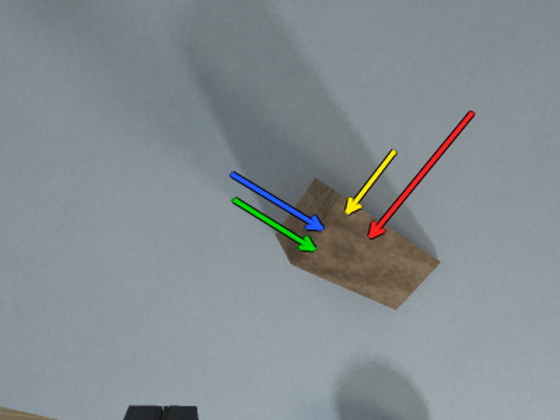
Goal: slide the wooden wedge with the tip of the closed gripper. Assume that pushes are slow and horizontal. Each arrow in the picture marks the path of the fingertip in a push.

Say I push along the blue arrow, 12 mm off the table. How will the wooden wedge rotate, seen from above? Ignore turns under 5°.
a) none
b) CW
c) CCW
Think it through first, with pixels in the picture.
The push goes from (232, 174) to (320, 227).
In the picture, it goes mostly right.
The center of mass is at (349, 245).
The push's line passes through the center of mass.
Pushing right, through the center of mass, slides it with almost no turn.
Answer: a
